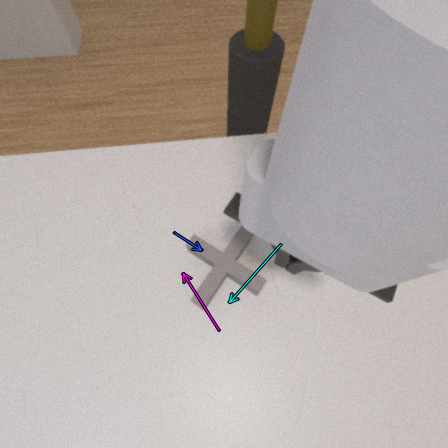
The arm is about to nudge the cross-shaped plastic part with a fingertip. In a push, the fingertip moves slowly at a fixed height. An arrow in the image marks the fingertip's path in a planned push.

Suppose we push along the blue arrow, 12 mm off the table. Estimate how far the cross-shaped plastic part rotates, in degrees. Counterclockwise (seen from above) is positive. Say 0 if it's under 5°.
0
